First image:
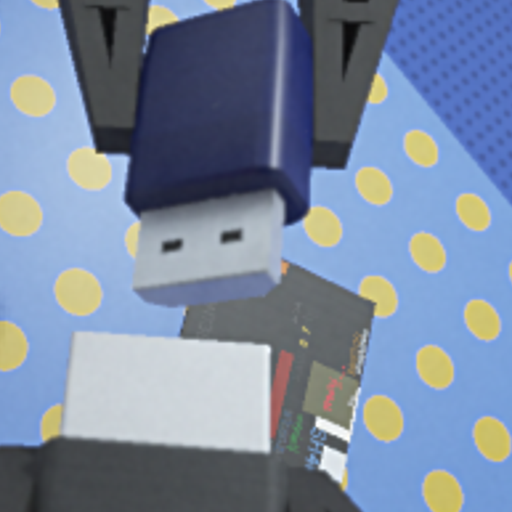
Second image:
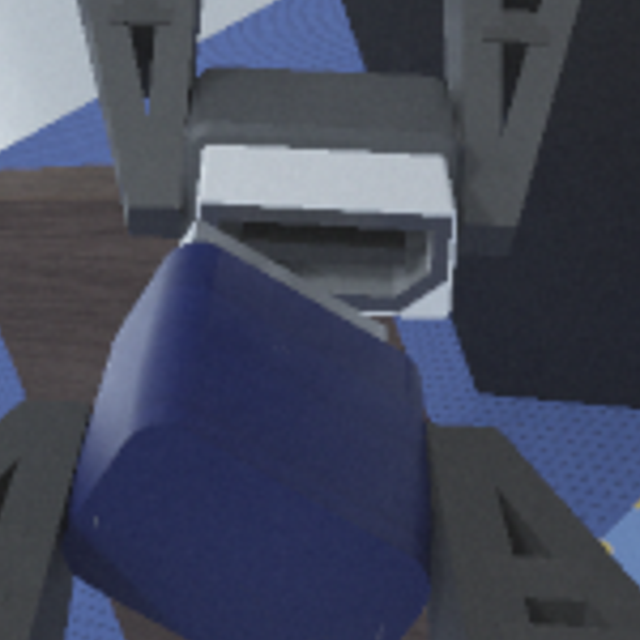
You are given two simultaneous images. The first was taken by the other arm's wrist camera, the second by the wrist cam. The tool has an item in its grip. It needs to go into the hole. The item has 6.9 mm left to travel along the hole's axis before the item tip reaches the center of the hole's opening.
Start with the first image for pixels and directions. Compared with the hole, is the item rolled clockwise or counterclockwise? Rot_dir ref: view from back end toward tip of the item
Clockwise
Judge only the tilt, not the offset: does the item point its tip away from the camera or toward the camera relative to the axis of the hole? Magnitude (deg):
1° away
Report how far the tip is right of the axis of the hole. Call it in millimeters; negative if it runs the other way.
3
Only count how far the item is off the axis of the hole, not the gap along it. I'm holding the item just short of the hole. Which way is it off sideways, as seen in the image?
Right.
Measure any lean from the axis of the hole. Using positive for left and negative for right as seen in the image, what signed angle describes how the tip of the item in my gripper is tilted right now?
2°
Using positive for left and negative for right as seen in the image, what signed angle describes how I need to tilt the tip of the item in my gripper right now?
-2°
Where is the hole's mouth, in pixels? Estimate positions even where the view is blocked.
(168, 357)
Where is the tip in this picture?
(207, 292)
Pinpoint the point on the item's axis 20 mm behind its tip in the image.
(222, 120)
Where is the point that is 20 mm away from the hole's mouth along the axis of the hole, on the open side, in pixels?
(180, 176)
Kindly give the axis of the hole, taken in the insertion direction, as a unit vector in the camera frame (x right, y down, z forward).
[-0.08, 0.84, -0.53]
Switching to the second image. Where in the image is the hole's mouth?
(323, 259)
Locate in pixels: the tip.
(274, 298)
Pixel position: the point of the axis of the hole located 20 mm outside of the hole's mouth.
(328, 408)
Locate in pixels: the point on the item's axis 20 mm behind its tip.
(257, 456)
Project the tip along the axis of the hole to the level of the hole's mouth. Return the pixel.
(275, 253)
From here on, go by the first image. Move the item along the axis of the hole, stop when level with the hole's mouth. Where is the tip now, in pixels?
(204, 359)
